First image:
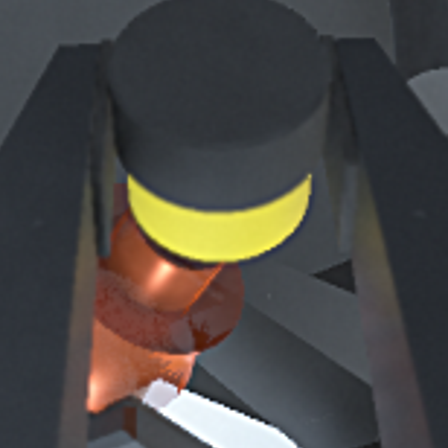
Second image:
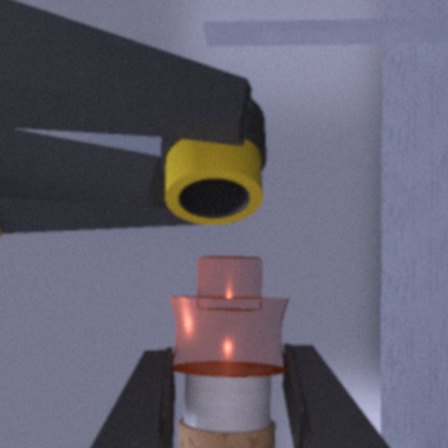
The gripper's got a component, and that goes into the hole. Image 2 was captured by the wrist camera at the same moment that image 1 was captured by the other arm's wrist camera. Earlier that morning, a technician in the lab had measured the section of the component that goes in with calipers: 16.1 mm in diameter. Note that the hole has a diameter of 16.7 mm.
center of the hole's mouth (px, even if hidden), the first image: x=218, y=185
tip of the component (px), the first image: x=182, y=225
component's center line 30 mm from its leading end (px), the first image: x=103, y=334
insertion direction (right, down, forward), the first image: [-0.01, -0.75, -0.66]
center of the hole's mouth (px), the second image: x=214, y=199
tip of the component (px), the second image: x=230, y=257
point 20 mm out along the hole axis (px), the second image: x=214, y=270
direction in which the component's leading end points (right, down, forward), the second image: [0.02, -1.00, -0.06]
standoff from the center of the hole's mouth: 13.9 mm
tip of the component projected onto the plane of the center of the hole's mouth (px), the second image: x=229, y=210
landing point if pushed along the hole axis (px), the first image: x=181, y=163
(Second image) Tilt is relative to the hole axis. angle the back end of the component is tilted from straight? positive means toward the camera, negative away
-26.0°
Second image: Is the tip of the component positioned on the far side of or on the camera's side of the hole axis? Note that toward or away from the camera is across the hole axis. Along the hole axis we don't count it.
far side
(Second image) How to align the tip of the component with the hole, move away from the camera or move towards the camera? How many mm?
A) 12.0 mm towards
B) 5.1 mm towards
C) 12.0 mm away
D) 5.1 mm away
B
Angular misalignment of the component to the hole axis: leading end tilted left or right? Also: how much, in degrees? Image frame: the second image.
right, 2.0 degrees
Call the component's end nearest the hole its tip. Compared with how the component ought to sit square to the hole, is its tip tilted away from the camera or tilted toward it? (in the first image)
Away from the camera
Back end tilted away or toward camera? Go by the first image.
toward
